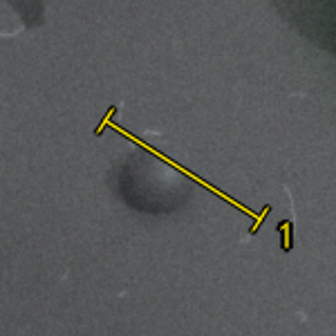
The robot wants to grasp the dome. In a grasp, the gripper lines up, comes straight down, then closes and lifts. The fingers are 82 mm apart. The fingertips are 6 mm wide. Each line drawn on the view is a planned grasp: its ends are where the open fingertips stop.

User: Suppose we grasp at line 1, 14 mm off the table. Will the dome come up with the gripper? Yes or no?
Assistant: No
